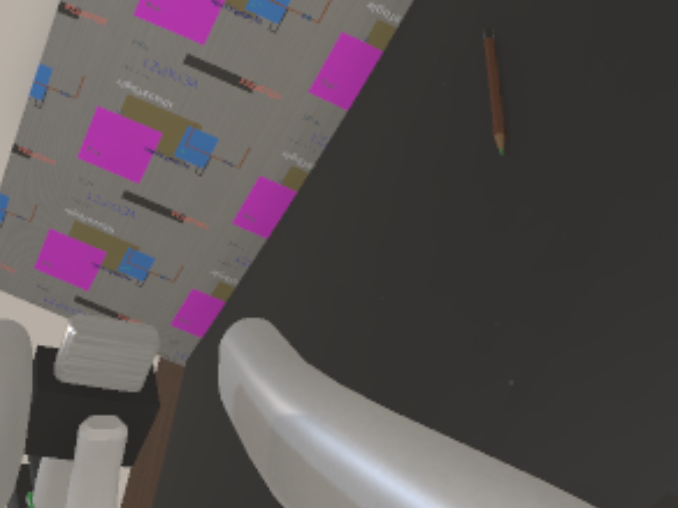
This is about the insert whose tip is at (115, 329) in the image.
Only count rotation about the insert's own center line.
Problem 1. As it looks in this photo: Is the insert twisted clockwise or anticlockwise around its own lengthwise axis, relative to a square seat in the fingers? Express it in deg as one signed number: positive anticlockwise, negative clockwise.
-6

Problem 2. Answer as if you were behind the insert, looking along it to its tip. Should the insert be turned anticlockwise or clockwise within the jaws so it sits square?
clockwise
